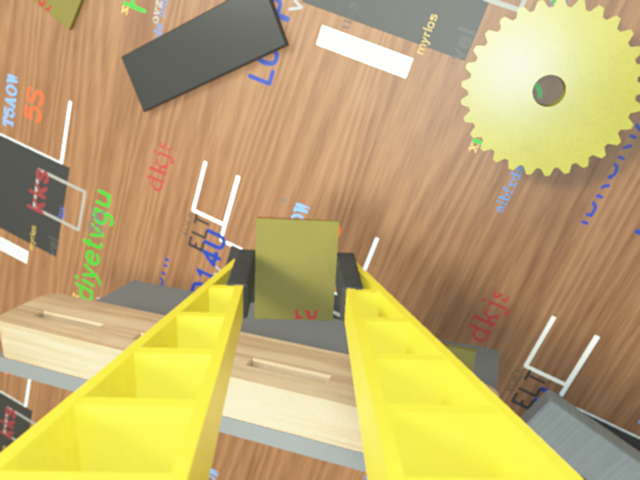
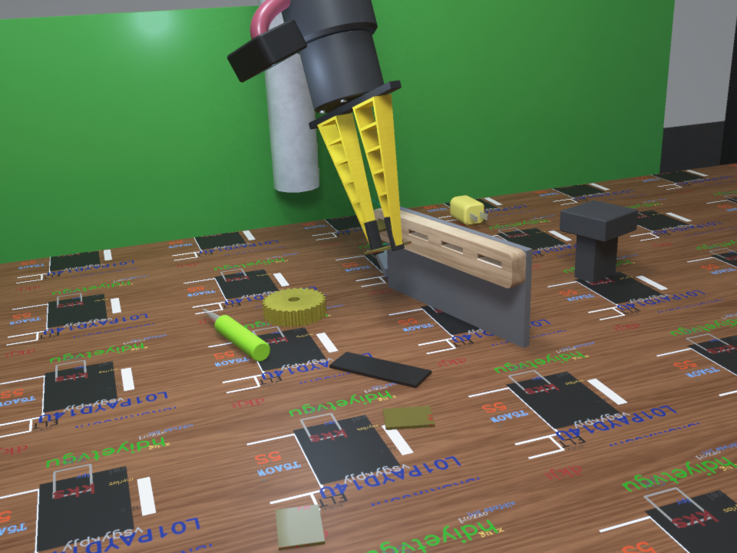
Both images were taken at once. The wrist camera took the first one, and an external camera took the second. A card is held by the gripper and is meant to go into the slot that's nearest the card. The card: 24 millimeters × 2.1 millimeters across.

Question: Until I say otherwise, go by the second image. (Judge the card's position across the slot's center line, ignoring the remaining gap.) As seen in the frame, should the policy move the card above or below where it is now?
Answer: Above
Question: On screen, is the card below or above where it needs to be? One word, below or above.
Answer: below
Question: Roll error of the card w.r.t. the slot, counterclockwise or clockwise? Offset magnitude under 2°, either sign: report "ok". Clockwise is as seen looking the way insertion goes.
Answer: Counterclockwise
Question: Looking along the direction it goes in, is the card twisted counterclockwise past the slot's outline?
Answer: Yes.
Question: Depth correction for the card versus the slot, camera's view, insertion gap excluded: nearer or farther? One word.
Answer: nearer
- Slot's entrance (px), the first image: (288, 370)
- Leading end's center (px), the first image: (293, 318)
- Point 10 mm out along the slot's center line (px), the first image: (288, 341)
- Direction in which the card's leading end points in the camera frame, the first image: [-0.05, 0.95, 0.31]
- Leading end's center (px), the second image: (403, 243)
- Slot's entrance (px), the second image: (417, 235)
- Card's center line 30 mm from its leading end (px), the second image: (373, 251)
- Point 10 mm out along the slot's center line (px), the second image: (408, 237)
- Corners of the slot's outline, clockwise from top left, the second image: (408, 229), (427, 236), (427, 240), (408, 233)
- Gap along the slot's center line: 0.0159 m
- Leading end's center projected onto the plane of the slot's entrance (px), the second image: (418, 239)
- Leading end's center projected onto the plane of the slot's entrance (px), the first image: (292, 364)
